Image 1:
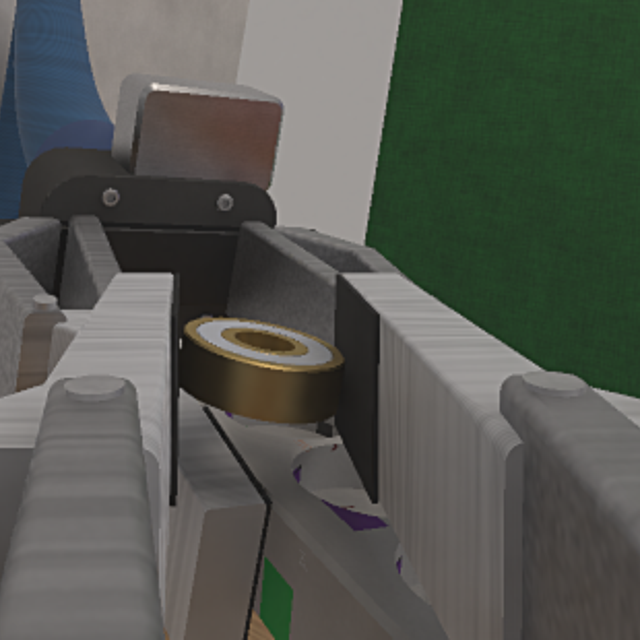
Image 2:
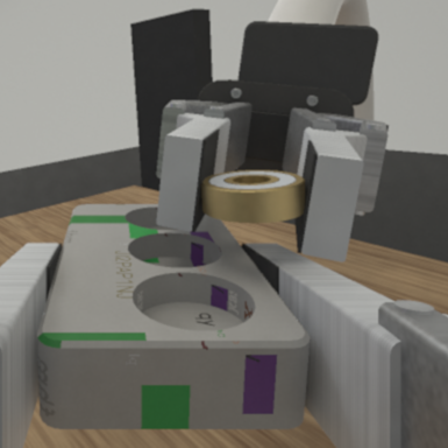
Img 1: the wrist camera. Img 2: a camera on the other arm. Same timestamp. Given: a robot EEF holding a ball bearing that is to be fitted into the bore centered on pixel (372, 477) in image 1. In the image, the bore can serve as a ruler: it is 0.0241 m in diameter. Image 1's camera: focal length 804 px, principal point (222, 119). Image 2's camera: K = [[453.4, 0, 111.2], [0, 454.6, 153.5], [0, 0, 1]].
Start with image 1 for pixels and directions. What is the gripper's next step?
Tilt the ball bearing's back end 5° left, pivoting on its leading end. Shift the ball bearing 17.9 mm right and 5.3 mm to the far side. Then guide it straight in.
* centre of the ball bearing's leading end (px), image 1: (255, 390)
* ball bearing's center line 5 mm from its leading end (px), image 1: (262, 356)
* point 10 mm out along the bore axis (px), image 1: (378, 409)
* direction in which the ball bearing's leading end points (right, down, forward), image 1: [-0.18, 0.98, -0.01]
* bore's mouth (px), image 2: (174, 248)
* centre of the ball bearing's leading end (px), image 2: (252, 208)
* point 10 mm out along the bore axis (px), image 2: (175, 211)
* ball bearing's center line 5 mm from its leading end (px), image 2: (251, 188)
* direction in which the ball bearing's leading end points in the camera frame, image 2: [0.08, 0.99, 0.14]
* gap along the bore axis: 12.1 mm
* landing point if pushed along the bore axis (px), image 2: (250, 256)
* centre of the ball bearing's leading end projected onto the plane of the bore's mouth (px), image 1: (248, 473)
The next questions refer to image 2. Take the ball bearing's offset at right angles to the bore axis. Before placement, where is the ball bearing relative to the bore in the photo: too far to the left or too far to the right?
It's too far to the right.
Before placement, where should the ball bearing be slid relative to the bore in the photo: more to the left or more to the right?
It should be slid more to the left.
